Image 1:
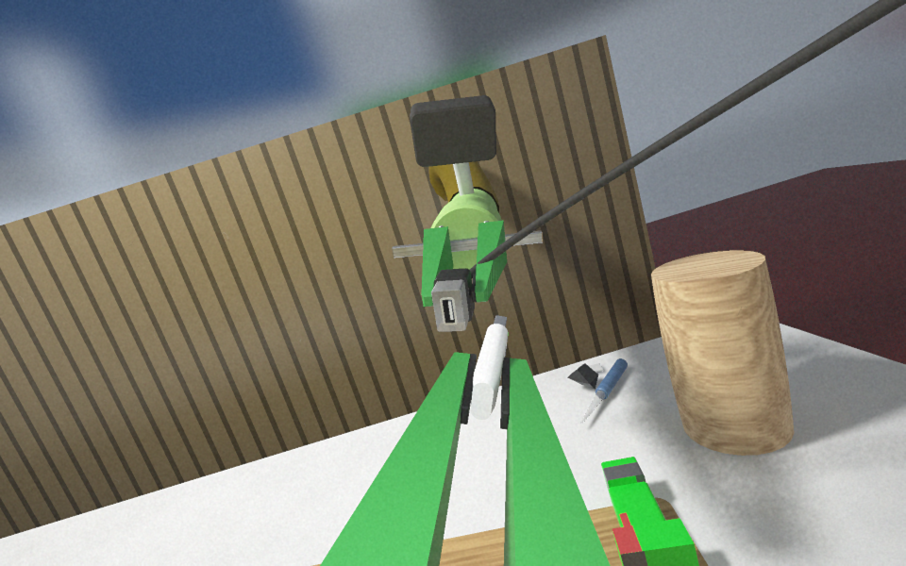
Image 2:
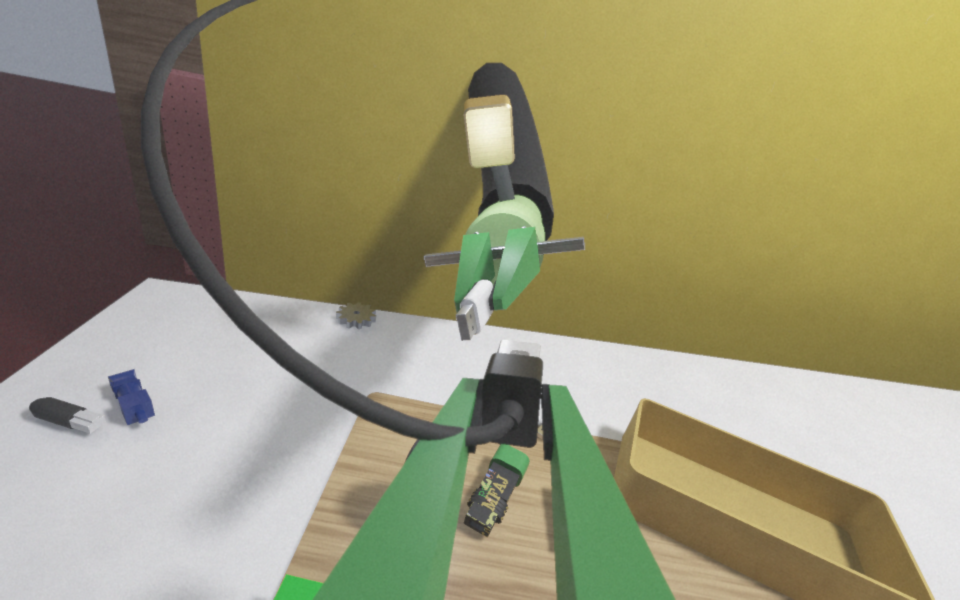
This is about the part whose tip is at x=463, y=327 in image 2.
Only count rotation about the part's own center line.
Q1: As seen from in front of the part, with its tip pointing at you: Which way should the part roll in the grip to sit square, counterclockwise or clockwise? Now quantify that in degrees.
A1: 2 deg clockwise
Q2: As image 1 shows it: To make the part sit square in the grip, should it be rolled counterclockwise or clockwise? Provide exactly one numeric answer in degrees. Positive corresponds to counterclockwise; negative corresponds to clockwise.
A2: +2
